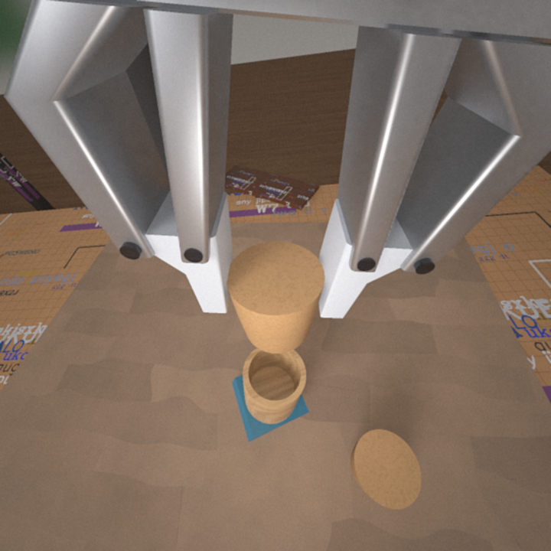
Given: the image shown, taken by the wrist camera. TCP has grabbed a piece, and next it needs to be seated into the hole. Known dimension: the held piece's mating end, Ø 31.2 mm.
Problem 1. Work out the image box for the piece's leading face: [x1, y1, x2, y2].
[244, 296, 309, 353]
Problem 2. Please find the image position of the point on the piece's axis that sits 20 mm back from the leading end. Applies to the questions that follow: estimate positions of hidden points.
(276, 294)
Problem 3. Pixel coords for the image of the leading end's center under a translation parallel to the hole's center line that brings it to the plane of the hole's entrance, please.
(270, 371)
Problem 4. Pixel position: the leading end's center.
(277, 322)
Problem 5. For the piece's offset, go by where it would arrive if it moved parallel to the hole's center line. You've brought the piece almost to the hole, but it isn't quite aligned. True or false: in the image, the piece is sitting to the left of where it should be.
True
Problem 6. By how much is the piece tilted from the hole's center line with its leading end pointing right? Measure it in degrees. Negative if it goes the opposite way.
+5
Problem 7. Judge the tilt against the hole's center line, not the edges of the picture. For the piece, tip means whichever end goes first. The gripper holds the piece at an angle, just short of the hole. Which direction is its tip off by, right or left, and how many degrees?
Right, 5 degrees
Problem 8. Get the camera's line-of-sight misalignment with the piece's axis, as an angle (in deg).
31
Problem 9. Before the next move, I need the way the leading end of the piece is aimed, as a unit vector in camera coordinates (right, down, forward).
[0.03, 0.66, 0.75]
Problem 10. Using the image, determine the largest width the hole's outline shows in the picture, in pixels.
53
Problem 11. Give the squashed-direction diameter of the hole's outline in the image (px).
52
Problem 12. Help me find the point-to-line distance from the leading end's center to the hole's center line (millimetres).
2
